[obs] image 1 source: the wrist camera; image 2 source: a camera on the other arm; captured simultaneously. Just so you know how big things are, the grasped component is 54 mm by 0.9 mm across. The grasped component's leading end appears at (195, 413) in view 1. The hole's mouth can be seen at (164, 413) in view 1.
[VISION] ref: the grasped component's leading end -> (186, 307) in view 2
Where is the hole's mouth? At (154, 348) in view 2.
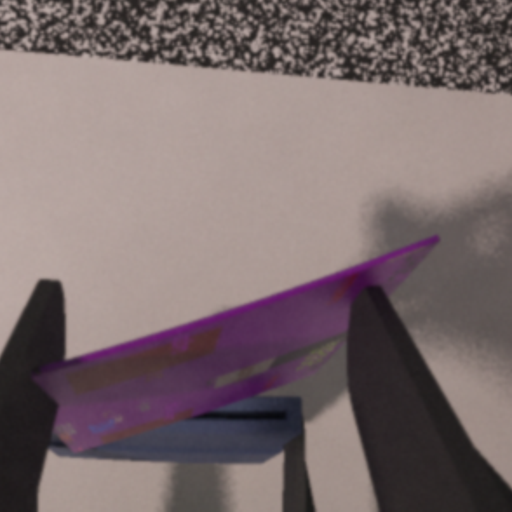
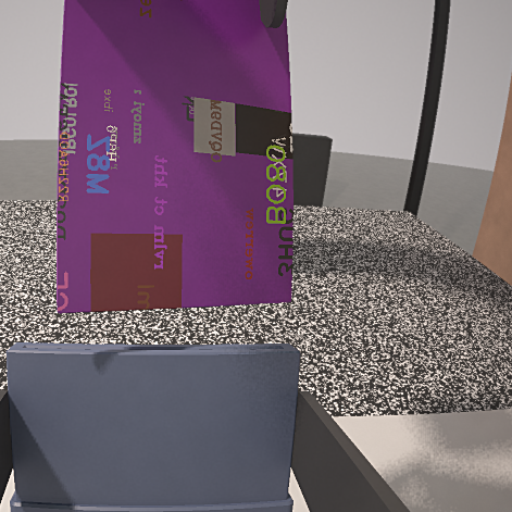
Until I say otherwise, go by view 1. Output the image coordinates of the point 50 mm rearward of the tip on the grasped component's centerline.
(212, 370)

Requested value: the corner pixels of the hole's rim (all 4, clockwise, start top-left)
(44, 402), (285, 410), (285, 419), (43, 410)

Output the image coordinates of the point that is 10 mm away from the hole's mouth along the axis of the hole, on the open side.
(165, 406)

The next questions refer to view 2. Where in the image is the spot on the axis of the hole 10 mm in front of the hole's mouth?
(154, 301)

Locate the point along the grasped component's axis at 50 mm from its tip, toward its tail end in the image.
(187, 71)

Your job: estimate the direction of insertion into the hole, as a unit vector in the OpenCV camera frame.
[-0.01, 1.00, 0.07]

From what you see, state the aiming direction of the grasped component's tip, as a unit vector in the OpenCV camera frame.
[-0.01, 1.00, 0.07]

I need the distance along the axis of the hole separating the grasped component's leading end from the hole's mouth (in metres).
0.0089 m

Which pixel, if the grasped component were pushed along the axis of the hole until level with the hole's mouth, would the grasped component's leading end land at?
(185, 349)

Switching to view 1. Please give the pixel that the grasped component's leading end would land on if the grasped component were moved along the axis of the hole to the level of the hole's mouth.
(193, 418)

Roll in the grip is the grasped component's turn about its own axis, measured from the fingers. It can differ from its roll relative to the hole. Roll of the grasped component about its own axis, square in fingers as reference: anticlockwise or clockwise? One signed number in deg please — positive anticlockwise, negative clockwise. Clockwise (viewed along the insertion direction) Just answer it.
20

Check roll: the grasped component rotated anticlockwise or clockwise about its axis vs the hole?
Anticlockwise

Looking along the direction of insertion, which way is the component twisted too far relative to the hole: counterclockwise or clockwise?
counterclockwise

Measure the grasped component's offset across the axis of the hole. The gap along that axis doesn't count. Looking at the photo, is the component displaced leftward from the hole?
No

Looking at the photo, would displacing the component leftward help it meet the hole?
Yes

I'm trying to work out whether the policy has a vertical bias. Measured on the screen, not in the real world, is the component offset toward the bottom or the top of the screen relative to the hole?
Bottom

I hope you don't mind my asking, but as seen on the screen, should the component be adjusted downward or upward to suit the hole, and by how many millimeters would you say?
Upward, 1.3 mm
